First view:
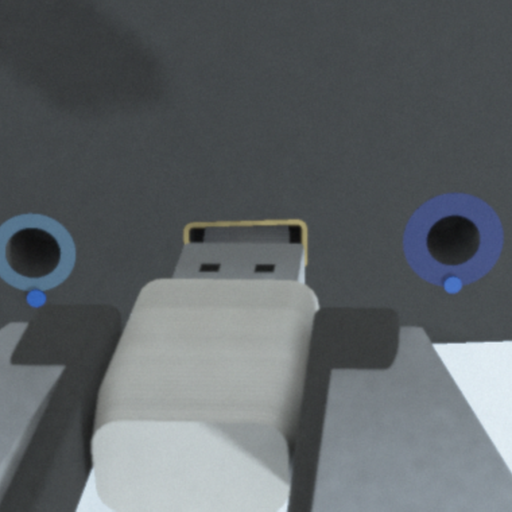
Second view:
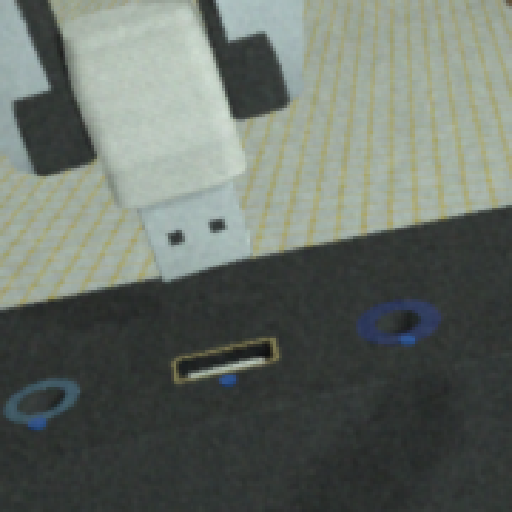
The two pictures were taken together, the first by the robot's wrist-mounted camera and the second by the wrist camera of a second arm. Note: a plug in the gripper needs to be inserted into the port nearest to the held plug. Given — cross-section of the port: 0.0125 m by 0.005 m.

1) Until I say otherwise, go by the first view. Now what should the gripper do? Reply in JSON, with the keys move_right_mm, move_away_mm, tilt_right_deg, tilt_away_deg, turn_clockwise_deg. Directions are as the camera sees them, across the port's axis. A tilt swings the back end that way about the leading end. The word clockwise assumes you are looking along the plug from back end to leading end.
{"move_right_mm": 0.0, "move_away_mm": 3.5, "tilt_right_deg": 6, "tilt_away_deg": -4, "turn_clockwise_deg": 0}
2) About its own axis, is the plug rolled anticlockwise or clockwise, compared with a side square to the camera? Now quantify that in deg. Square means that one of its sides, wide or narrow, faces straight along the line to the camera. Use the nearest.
15.1° anticlockwise
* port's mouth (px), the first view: (246, 246)
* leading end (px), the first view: (245, 262)
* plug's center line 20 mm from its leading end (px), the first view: (217, 367)
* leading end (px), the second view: (208, 260)
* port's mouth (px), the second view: (225, 360)
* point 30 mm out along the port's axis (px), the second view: (182, 147)
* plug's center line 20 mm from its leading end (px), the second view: (162, 123)
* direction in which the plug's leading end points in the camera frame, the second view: [0.20, 0.89, 0.42]
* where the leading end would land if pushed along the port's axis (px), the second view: (225, 345)
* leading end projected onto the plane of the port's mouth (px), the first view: (247, 216)
